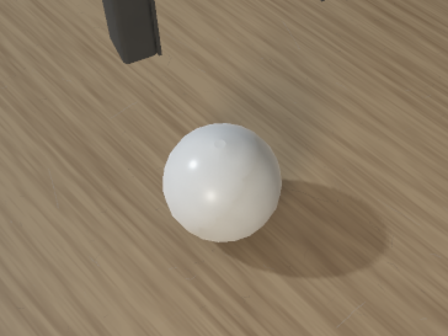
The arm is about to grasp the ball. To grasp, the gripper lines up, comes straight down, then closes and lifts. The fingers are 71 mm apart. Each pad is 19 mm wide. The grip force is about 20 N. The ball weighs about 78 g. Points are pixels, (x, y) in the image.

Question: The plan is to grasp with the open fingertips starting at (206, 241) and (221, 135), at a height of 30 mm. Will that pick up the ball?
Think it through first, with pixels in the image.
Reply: Way in: clear.
The fingers overlap it by 33 mm from their tips.
Width at the pads: 62 mm
Once gripped, the pads press on it head-on.
Weight: about 78 g
Center of mass: (222, 182), 4 mm horizontally from the middle of where it's gripped
The pads can hold that.
Answer: Yes
